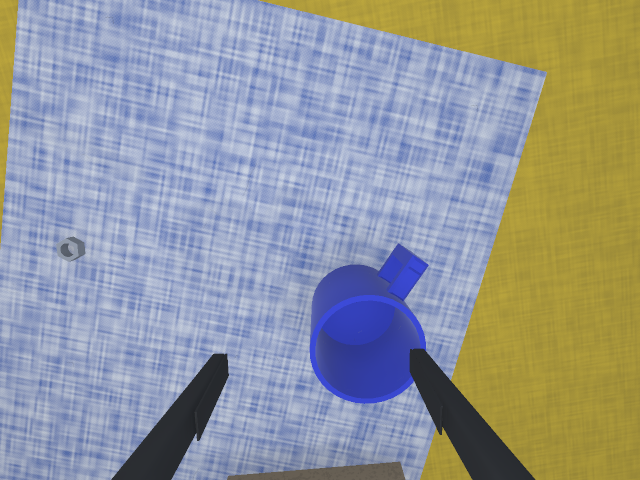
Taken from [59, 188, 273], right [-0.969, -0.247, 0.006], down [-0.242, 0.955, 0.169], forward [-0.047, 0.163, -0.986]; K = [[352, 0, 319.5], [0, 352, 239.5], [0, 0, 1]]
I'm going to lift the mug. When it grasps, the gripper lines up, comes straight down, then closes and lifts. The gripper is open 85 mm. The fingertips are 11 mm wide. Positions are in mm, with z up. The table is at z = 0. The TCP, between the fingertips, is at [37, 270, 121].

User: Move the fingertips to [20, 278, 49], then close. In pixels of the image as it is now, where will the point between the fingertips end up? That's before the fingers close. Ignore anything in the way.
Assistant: [340, 324]

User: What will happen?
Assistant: A finger hits the mug on the way in.

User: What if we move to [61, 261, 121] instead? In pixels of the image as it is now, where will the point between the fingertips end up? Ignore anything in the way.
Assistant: [273, 332]

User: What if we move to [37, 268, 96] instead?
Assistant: [319, 336]
